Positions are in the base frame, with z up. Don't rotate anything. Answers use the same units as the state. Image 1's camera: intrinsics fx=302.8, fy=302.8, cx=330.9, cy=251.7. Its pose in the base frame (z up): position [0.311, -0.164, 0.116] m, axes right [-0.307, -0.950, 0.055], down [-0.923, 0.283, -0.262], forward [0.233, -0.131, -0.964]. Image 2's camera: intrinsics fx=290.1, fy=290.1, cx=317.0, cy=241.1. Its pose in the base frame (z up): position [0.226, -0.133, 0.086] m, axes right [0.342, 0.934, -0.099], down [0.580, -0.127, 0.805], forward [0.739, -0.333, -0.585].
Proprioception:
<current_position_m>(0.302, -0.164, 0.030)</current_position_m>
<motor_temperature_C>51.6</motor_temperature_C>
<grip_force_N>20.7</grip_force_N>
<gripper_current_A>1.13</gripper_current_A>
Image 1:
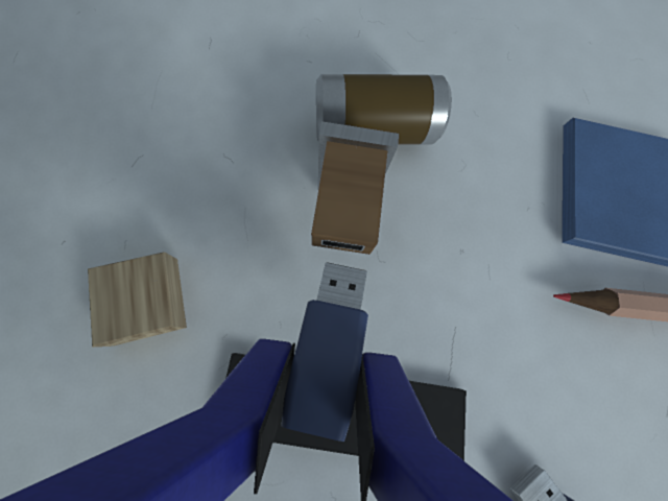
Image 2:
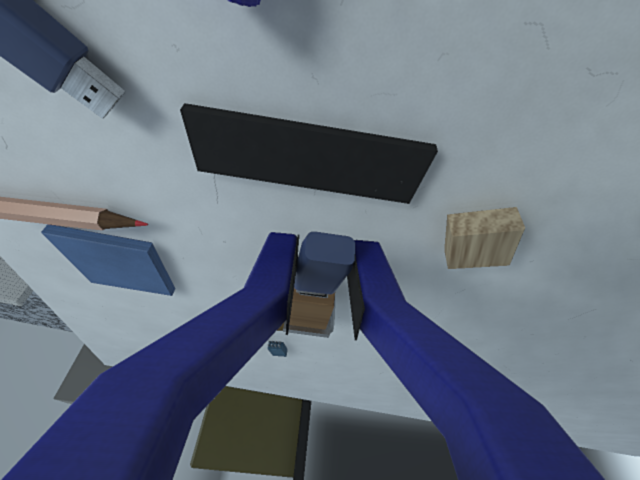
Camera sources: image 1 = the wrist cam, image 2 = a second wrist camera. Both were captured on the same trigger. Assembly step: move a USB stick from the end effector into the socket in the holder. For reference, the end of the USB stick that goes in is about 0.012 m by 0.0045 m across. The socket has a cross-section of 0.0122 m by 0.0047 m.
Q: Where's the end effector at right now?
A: (0.302, -0.164, 0.030)
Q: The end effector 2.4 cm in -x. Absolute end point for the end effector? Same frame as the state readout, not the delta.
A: (0.278, -0.164, 0.030)
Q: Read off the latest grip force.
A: 20.7 N
